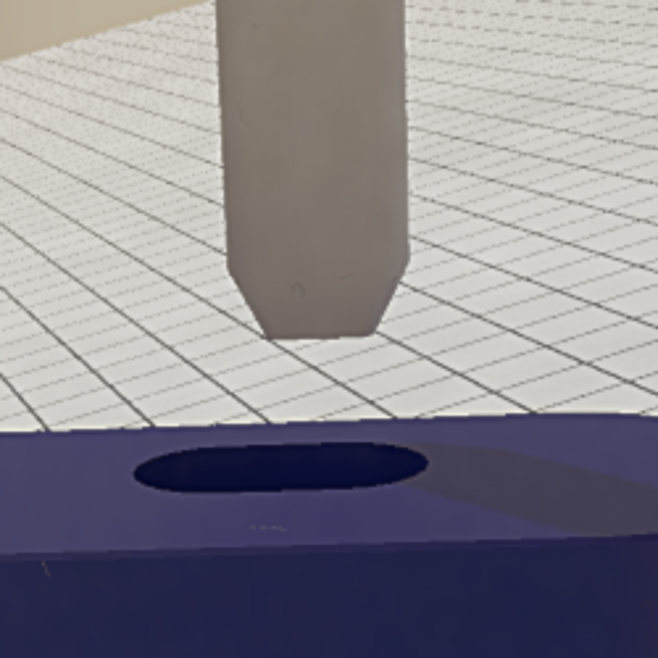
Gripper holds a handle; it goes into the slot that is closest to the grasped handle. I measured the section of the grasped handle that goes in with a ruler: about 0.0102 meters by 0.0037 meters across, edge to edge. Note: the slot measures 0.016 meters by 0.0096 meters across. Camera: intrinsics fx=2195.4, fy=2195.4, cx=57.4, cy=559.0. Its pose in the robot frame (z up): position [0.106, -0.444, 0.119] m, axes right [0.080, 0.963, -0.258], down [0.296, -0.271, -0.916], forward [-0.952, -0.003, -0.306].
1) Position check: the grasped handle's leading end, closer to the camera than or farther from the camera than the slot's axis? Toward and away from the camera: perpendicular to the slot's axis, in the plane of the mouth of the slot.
Farther
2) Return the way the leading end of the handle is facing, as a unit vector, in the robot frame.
[0.00, -0.19, -0.98]
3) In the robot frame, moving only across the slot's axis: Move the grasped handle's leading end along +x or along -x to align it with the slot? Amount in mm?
+x, 6.3 mm
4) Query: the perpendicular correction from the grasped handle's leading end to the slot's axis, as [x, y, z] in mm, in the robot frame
[6.3, -3.6, 0.7]
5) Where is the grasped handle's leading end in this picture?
(320, 335)
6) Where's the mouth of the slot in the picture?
(279, 467)
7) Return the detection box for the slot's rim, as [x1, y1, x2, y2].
[133, 442, 427, 493]
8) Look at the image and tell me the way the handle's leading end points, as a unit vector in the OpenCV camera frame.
[0.07, 0.95, 0.30]
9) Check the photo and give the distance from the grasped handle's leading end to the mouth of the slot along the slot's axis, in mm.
5.7 mm
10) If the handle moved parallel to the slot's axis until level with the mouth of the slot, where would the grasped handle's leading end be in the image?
(323, 433)
